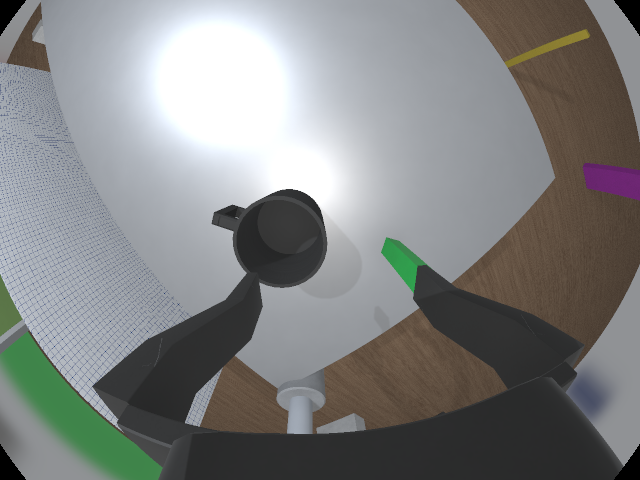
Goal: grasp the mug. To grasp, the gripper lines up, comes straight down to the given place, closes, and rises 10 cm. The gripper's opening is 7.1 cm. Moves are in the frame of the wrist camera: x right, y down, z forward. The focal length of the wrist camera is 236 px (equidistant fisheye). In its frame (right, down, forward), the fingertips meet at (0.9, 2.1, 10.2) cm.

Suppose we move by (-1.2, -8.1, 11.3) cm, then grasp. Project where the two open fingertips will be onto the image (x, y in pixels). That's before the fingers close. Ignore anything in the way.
(278, 177) and (354, 175)

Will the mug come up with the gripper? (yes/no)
no
